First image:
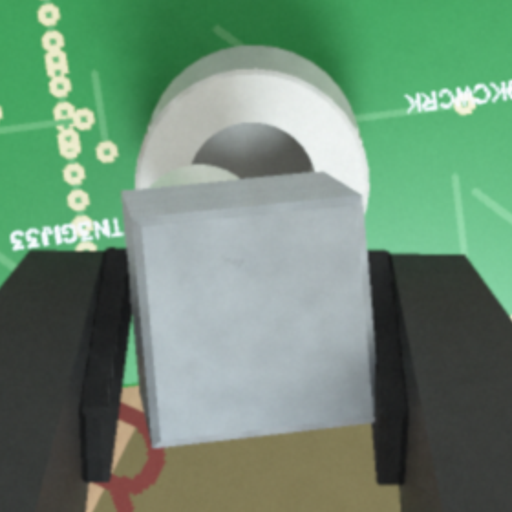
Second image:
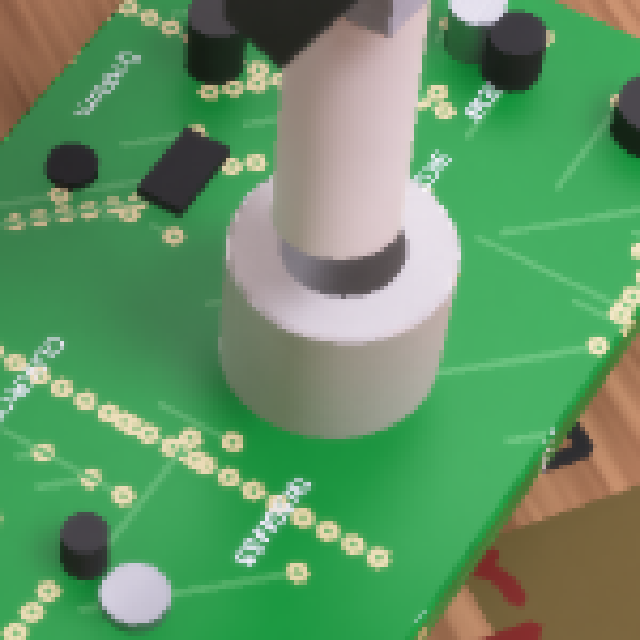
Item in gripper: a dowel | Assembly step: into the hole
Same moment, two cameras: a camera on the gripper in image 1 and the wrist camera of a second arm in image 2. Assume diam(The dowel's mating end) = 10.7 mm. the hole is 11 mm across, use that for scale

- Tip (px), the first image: (198, 231)
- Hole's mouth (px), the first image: (252, 185)
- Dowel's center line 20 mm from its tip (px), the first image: (224, 270)
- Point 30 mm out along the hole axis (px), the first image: (248, 282)
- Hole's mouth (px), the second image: (343, 246)
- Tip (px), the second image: (336, 215)
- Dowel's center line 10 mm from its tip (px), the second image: (346, 118)
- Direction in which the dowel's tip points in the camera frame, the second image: [0.05, 0.65, 0.76]
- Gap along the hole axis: 9.4 mm
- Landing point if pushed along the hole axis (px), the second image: (327, 286)
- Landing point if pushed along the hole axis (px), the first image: (202, 204)
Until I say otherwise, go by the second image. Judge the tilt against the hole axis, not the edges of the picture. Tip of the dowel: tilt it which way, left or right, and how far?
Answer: 2° to the left
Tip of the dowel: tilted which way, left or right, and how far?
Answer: 2° to the right
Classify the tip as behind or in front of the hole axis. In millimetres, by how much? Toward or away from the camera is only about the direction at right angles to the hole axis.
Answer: 4.4 mm in front
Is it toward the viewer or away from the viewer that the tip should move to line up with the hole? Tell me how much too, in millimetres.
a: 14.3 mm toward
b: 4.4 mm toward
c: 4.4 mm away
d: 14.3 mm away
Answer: c
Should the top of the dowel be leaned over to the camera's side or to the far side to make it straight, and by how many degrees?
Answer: To the camera's side, 10 degrees.
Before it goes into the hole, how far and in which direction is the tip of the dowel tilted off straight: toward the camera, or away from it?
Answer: 10° toward the camera
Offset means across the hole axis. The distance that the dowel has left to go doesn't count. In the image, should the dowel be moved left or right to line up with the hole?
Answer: Right
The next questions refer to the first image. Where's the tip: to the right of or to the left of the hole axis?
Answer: Left
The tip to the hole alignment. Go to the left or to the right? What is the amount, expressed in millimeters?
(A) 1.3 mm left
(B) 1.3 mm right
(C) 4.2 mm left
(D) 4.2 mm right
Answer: D
